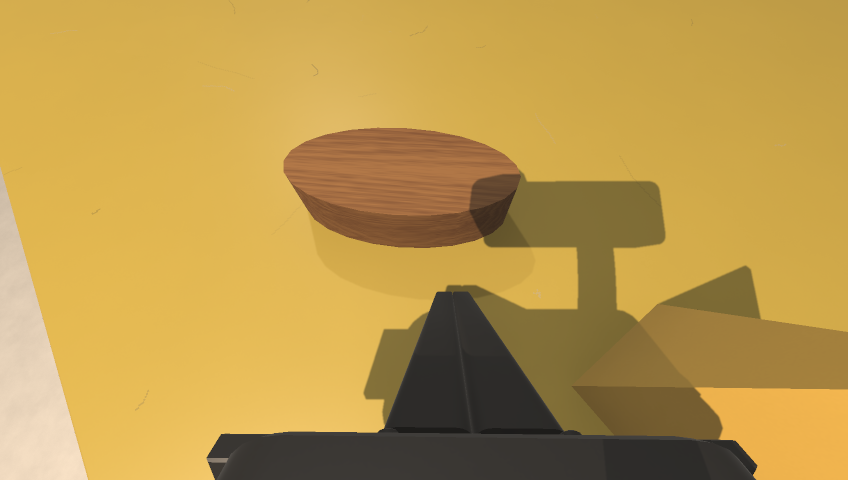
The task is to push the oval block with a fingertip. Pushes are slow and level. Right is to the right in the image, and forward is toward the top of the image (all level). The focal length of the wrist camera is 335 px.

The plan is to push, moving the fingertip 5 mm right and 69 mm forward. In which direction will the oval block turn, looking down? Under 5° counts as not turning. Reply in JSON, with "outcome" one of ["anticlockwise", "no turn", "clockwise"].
{"outcome": "anticlockwise"}

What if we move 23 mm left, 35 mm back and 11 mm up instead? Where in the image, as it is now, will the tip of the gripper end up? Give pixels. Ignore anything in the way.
[390, 388]
